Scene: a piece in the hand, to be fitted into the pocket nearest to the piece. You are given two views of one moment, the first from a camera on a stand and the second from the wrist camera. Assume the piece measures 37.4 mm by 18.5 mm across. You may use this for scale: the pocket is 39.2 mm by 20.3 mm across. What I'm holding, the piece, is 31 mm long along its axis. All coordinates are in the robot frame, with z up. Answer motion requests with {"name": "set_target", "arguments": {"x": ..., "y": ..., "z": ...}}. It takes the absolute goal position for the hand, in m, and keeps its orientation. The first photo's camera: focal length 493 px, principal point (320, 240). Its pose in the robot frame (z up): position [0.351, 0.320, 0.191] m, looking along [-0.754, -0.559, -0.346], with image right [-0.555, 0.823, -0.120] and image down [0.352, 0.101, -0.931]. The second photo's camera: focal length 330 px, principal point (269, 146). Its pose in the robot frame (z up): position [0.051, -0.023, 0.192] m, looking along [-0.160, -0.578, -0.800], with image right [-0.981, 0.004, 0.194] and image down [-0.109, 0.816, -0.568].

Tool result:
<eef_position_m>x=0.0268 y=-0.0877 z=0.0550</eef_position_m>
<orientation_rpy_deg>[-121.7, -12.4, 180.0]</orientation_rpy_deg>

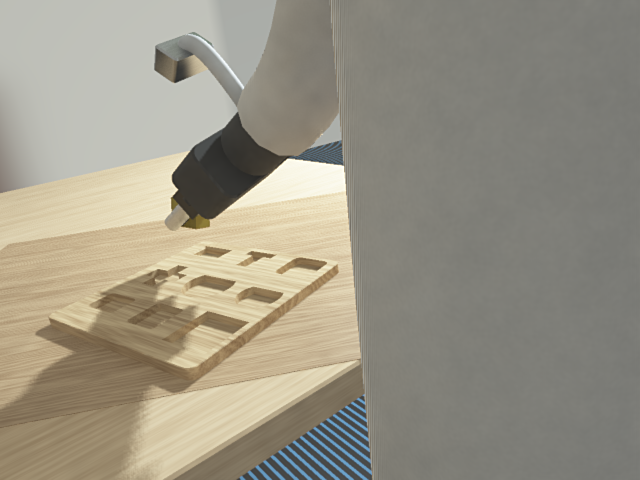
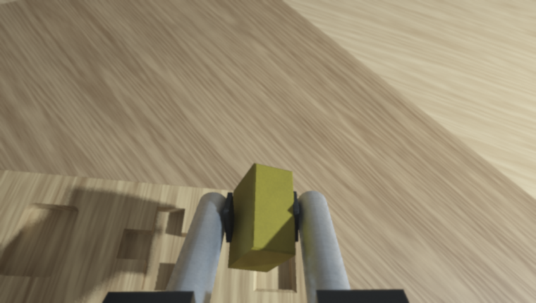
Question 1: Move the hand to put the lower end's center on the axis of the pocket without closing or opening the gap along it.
{"name": "set_target", "arguments": {"x": 0.0060, "y": -0.0898, "z": 0.0550}}
